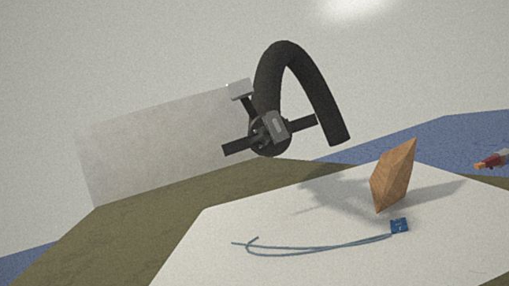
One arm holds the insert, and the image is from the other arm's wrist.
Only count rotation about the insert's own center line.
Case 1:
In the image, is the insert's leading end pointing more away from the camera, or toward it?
Toward

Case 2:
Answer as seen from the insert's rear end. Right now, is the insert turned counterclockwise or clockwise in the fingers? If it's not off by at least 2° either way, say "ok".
Clockwise

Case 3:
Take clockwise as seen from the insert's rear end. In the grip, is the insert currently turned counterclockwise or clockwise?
Clockwise
